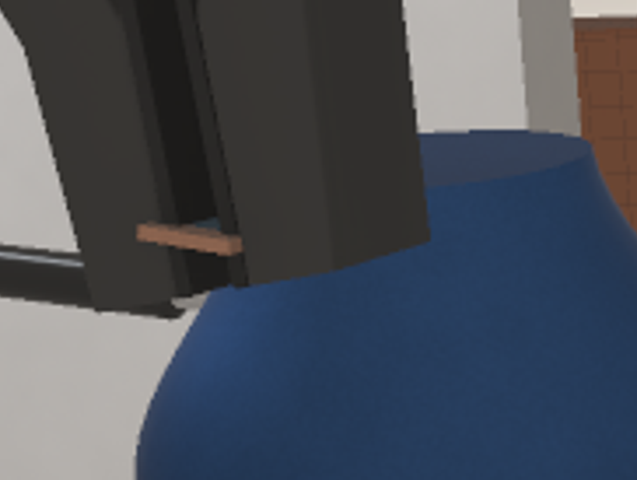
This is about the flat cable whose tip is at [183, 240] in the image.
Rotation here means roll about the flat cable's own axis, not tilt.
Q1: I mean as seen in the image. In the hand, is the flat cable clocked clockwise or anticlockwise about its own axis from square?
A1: Clockwise

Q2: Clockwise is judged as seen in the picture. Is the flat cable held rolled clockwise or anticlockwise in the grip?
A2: Clockwise

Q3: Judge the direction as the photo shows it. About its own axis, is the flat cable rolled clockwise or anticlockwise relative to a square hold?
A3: Clockwise

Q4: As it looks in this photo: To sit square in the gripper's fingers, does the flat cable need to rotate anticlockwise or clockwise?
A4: Anticlockwise
